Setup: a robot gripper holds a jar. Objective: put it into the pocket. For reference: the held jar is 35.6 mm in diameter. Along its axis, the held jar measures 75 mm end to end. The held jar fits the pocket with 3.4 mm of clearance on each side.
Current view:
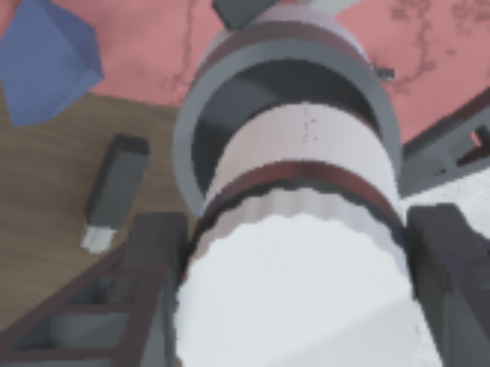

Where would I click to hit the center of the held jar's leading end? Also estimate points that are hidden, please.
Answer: (305, 178)
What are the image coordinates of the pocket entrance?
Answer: (287, 153)
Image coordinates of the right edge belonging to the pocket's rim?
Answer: (383, 144)
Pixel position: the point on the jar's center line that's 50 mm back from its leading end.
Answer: (300, 264)
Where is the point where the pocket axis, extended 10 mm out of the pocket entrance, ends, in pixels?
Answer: (288, 165)
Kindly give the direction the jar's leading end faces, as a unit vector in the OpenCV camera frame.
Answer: [0.03, -0.26, 0.97]
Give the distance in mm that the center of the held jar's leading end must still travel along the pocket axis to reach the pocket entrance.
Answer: Hard to tell from nearly end-on: roughly 0 to 19 mm. A side view would settle it.
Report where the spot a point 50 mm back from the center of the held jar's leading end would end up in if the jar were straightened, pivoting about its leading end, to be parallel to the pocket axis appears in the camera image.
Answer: (316, 264)
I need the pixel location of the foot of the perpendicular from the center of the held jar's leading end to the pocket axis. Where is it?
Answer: (288, 172)
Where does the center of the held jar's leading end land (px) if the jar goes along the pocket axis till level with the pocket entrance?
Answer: (303, 159)
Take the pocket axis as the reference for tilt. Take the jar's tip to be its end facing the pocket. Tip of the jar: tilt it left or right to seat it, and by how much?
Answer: Left by 2.9°
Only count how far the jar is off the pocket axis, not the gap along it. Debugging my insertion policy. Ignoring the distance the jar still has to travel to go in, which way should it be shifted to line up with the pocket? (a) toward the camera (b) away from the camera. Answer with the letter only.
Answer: a
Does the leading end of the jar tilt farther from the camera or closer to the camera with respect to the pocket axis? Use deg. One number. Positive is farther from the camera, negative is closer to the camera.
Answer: 0.3
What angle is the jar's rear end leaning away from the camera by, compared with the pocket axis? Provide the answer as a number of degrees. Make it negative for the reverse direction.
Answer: -0.3
